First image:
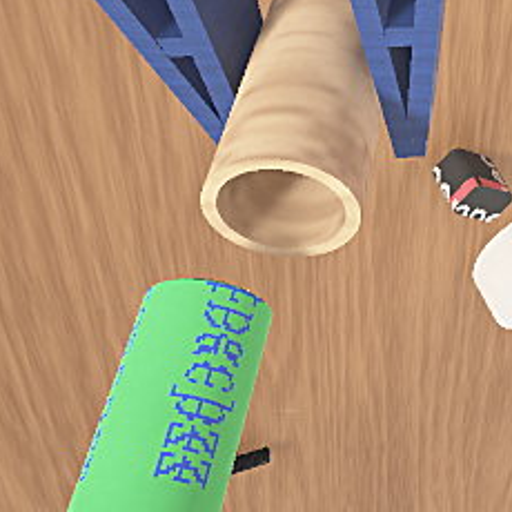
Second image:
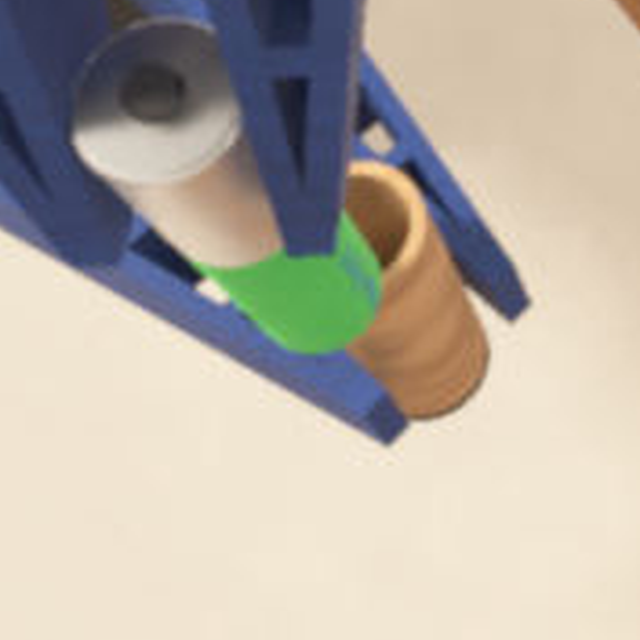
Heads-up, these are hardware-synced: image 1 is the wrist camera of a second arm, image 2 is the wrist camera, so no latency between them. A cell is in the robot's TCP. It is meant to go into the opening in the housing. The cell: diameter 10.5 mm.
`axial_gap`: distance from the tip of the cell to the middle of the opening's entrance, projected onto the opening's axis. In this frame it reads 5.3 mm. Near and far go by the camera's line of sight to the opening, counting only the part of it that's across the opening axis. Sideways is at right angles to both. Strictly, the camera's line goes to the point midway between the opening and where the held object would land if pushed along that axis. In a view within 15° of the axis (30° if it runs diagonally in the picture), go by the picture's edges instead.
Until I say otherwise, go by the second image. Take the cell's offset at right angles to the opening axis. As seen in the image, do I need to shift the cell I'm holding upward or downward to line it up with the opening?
upward
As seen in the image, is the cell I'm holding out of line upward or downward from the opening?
downward
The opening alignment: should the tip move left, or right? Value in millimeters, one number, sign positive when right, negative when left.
0.3
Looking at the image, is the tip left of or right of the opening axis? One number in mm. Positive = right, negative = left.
-0.3
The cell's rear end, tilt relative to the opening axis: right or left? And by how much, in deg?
4° right
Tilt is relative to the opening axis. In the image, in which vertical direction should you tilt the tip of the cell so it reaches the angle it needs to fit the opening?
Down
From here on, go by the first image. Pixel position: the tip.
(210, 302)
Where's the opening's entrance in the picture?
(281, 210)
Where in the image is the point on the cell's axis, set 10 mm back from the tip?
(173, 424)
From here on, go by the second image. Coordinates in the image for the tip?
(319, 291)
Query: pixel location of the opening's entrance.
(349, 229)
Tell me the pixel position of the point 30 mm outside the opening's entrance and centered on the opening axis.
(245, 54)
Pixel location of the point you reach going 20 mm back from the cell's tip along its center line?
(260, 220)
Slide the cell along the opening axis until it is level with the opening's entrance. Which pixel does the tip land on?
(336, 316)
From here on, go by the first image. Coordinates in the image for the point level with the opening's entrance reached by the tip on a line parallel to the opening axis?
(227, 250)
